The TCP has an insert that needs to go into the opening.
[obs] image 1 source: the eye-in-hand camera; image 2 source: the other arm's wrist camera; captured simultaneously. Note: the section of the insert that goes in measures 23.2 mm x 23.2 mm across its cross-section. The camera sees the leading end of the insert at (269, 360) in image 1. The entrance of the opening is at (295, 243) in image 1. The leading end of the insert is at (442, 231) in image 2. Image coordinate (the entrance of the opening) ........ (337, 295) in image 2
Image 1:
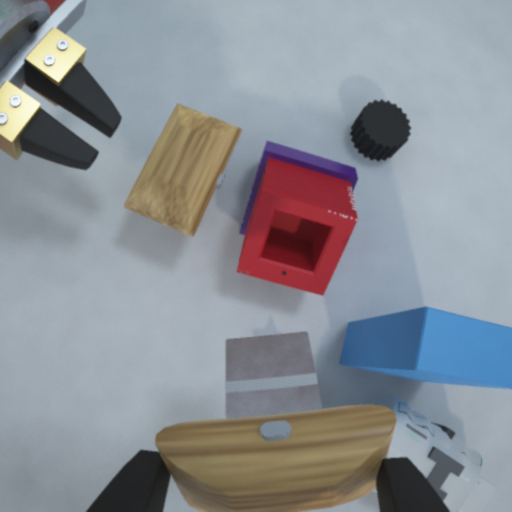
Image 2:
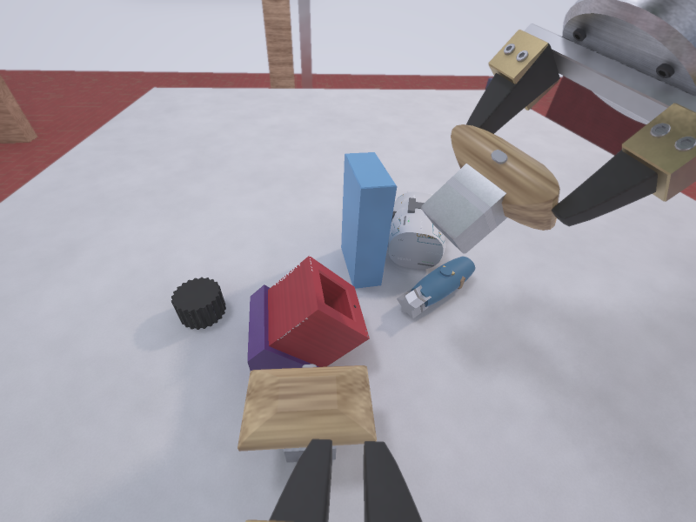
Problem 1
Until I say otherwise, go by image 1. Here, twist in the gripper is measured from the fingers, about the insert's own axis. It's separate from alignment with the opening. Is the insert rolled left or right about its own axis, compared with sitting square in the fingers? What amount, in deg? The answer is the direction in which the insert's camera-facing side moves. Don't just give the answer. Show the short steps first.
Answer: Across its tip, its midline runs from (232, 363) to (305, 356)
Square in the fingers, that would run from (232, 362) to (305, 358)
So it's rolled about 4° left
=> 4 degrees left

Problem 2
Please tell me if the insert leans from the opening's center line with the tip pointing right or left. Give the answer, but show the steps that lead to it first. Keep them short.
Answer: Tip at (269, 360)
30 mm back along its center line: (277, 447)
If it were straight, that would be at (260, 444)
The difference has a component of 17.4 px right
At about 3.96 px/mm, that's 17.4 / 3.96 = 4.4 mm
Its back end leans asin(4.4 / 30) = 8° that way, so its tip points left
=> left

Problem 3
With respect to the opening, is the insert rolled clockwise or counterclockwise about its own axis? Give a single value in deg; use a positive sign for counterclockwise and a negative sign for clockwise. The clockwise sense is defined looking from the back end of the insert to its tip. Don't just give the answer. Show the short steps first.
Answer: Across its tip, its midline runs from (232, 363) to (305, 356)
Matched to the opening, that would run from (233, 355) to (303, 364)
So it's rolled about 20° counterclockwise
=> 20

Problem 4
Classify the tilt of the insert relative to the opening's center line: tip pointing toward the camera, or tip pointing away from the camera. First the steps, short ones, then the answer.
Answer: Tip at (269, 360)
30 mm back along its center line: (277, 447)
If it were straight, that would be at (260, 444)
The difference has a component of 2.0 px away from the camera
At about 2.03 px/mm, that's 2.0 / 2.03 = 1.0 mm
Its back end leans asin(1.0 / 30) = 2° that way, so its tip points toward the camera
=> toward

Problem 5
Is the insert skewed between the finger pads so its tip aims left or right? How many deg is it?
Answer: 6 degrees left

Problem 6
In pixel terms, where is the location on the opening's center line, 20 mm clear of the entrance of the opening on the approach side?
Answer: (294, 272)

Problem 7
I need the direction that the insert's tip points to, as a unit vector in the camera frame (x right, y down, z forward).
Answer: [-0.07, -0.53, 0.85]

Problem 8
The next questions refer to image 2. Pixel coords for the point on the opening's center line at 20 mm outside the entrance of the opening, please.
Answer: (364, 275)

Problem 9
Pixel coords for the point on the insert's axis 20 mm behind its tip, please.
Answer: (476, 201)

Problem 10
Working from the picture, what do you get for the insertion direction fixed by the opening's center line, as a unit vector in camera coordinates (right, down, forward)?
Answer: [-0.74, 0.58, 0.33]

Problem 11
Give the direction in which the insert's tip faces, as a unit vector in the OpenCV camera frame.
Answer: [-0.70, 0.68, 0.22]

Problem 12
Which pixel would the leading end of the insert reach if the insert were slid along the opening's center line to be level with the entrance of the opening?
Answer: (341, 304)

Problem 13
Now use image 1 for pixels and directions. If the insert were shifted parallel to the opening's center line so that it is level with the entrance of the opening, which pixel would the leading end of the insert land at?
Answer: (280, 244)
